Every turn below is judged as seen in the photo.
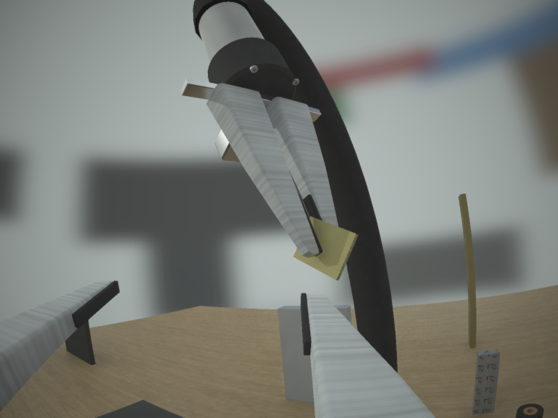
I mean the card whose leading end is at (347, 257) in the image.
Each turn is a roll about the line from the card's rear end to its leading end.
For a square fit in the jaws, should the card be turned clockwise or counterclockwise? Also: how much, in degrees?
Counterclockwise, 20°
